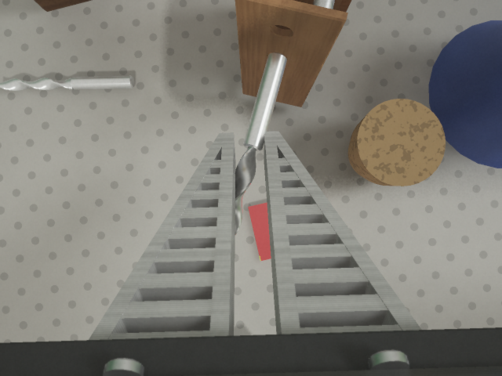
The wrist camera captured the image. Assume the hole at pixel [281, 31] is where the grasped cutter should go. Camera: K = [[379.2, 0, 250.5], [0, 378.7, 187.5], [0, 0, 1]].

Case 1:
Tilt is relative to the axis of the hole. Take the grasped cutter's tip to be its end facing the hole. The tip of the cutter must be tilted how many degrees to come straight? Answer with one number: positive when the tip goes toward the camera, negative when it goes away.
+2°
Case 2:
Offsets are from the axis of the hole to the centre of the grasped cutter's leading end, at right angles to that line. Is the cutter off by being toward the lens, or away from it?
Away from the lens, 6.0 mm.
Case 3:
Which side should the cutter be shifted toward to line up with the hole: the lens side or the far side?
the lens side
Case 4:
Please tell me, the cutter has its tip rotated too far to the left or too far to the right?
Too far to the right.
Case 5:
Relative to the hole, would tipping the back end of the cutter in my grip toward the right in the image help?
Yes
